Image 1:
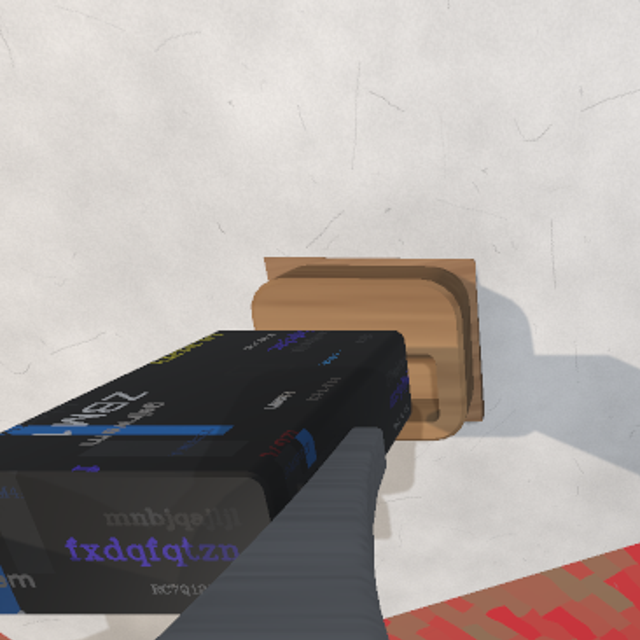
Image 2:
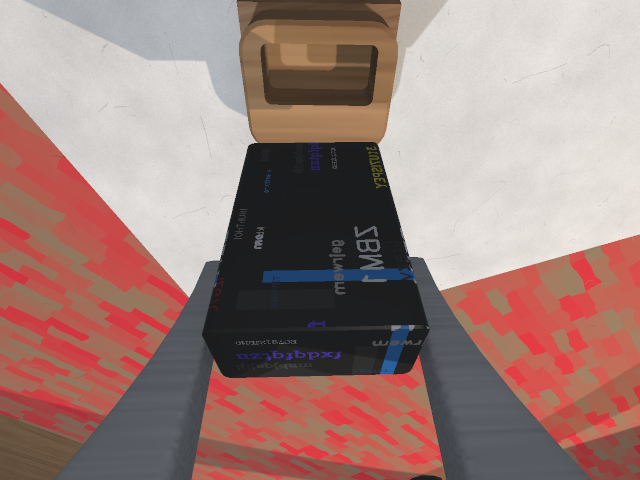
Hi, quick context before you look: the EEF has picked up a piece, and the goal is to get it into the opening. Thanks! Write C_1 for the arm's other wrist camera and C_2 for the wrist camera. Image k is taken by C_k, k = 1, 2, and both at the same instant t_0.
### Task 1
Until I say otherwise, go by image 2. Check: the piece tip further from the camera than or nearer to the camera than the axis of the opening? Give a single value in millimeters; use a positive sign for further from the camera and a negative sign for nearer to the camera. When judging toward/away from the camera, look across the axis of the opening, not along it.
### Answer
+20.6
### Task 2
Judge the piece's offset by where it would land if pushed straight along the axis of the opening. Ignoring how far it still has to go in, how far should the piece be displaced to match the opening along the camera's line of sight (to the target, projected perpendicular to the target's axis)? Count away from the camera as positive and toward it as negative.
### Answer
-20.6 mm
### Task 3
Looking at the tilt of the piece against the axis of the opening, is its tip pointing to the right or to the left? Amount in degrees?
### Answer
1 deg left
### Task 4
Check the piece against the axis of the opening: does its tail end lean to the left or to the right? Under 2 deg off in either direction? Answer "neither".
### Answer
neither
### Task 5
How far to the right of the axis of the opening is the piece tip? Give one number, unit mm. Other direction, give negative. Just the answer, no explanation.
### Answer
-1.5
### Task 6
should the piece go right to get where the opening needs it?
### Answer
yes
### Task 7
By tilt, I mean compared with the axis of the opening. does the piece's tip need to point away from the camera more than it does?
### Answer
yes
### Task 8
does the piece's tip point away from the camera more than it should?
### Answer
no
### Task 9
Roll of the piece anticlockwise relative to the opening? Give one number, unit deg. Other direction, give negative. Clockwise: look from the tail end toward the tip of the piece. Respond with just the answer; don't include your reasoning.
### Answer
+1
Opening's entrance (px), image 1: (364, 388)
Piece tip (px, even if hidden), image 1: (315, 375)
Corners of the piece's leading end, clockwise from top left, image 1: (214, 331), (402, 331), (411, 416), (234, 416)
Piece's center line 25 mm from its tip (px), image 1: (271, 412)
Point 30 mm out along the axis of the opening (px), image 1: (335, 428)
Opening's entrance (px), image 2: (319, 76)
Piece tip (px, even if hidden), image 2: (313, 169)
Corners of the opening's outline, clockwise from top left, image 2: (259, 43), (379, 45), (371, 106), (265, 104)
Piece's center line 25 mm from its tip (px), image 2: (314, 212)
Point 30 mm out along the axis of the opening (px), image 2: (318, 104)
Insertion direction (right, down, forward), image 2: [0.00, -0.69, 0.73]
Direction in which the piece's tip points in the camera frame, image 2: [-0.02, -0.72, 0.70]
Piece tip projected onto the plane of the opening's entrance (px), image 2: (314, 122)
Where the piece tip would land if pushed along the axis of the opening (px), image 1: (361, 328)
